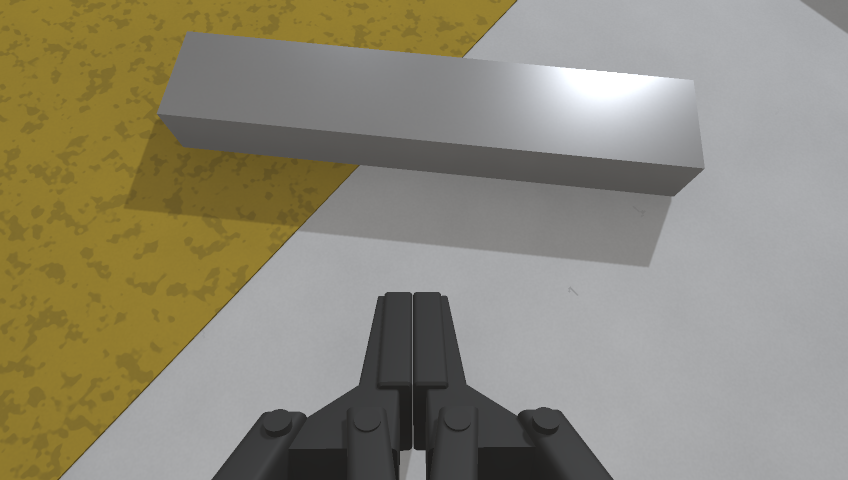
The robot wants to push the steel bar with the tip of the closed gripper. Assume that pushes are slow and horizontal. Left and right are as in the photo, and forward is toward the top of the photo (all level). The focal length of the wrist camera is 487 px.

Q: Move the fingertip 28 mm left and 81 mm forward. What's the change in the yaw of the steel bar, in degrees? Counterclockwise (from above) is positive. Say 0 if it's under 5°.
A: -22

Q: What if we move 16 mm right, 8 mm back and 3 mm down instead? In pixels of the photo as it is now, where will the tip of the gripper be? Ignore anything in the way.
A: (475, 359)

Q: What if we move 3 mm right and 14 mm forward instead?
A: (423, 270)
